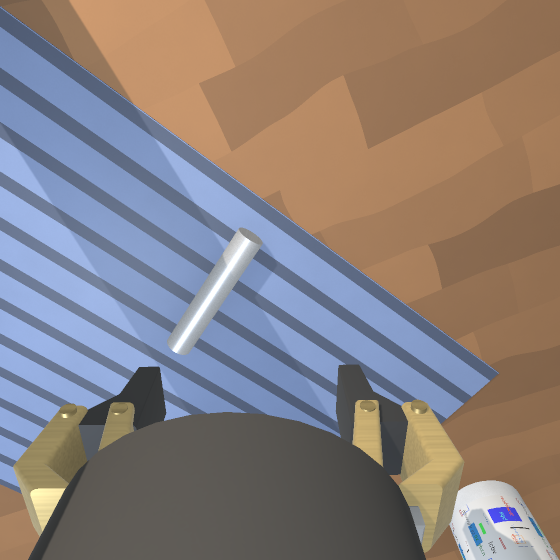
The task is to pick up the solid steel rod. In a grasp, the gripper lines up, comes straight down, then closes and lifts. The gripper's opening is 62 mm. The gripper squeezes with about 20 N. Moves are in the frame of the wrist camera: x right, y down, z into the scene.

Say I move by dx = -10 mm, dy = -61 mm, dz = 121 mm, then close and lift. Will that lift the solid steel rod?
No.

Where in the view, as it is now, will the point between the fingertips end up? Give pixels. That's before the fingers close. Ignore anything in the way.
(248, 246)

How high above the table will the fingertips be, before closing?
13 mm
